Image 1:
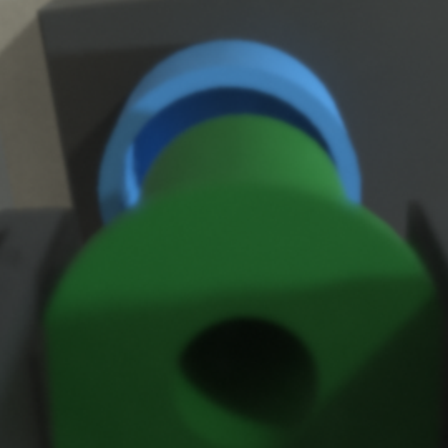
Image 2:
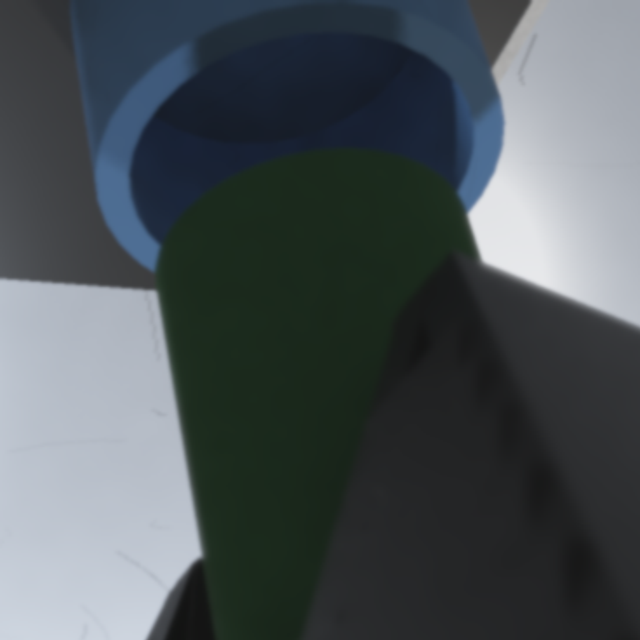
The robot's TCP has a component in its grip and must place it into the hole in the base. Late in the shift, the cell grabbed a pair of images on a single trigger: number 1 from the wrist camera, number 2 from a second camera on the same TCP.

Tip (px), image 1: (242, 216)
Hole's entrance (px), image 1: (229, 193)
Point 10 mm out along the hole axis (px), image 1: (229, 227)
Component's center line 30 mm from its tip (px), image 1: (245, 365)
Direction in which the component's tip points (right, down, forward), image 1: [-0.01, -0.22, 0.98]
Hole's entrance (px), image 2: (305, 173)
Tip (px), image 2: (315, 263)
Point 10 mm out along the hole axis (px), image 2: (334, 290)
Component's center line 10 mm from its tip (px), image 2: (345, 388)
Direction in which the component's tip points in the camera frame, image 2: [-0.22, -0.88, 0.41]
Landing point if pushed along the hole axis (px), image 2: (296, 185)
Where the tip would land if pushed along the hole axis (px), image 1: (241, 194)
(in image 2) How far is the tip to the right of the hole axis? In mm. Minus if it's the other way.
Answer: -1
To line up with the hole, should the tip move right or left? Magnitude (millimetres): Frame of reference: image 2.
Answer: Right, 1 mm
